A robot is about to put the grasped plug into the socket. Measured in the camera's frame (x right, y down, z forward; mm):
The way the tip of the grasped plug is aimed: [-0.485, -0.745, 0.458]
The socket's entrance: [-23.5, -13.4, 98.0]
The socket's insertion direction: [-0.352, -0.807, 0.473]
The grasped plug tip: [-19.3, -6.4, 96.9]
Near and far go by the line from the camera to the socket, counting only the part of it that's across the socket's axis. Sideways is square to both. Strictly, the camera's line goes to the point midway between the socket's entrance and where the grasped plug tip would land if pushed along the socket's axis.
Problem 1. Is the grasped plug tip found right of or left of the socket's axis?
Right
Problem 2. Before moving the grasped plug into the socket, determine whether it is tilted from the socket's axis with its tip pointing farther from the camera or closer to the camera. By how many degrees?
Farther, 1 degree
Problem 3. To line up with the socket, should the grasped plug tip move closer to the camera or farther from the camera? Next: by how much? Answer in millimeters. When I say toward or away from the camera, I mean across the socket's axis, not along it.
Closer, 2.6 mm
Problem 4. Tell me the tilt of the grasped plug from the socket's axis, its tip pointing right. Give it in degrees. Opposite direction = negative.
-8
